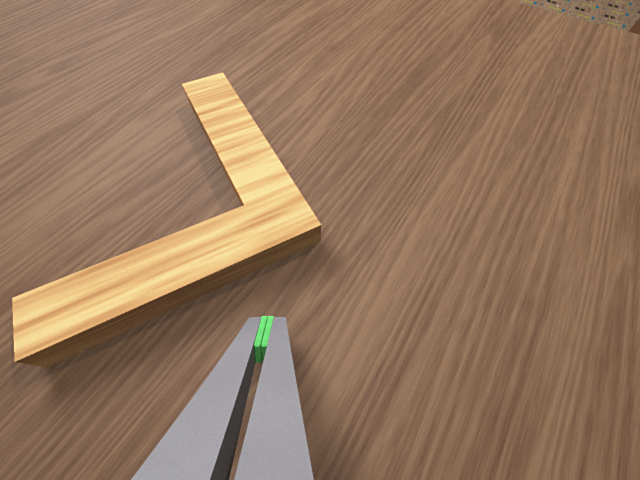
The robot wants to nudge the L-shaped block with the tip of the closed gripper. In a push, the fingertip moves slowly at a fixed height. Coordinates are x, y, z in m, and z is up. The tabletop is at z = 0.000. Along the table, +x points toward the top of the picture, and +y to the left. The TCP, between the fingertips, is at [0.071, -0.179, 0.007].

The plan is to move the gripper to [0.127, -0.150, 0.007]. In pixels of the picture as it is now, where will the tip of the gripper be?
[221, 216]

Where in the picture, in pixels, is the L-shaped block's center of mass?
[211, 198]

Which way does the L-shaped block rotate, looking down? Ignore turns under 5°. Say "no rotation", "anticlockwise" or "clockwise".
no rotation

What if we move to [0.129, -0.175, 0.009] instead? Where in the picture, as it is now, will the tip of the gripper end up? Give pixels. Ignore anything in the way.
[270, 212]
